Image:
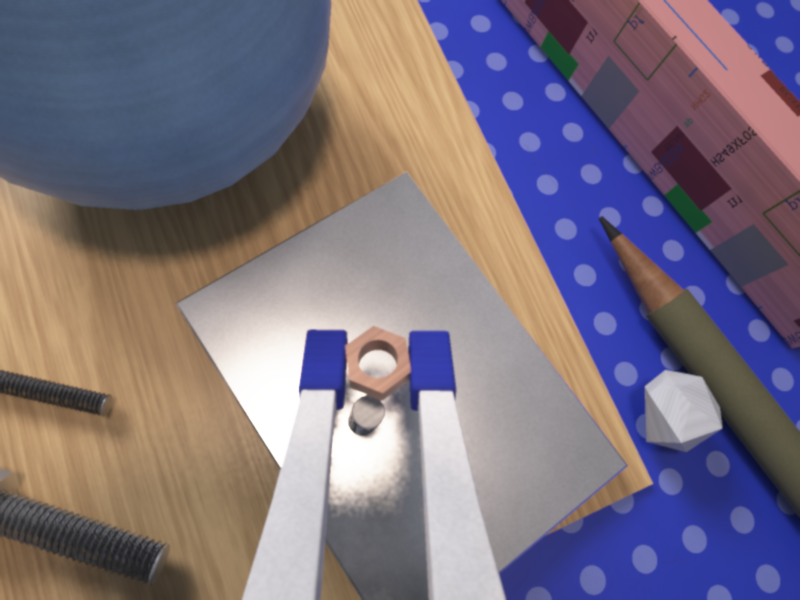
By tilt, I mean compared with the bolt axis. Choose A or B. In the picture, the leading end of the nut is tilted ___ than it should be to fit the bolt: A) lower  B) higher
A

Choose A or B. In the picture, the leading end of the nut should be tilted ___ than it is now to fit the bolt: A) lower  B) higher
B

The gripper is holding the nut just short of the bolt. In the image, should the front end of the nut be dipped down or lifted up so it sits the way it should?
up

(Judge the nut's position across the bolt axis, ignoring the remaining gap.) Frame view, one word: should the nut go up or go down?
down

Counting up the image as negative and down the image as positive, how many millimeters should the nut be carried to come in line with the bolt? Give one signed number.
+8 mm

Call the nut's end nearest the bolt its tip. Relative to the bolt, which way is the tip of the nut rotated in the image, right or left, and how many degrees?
Right, 5.1 degrees

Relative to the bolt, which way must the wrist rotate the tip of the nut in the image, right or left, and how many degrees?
Left, 5.1 degrees

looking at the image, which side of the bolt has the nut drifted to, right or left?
right
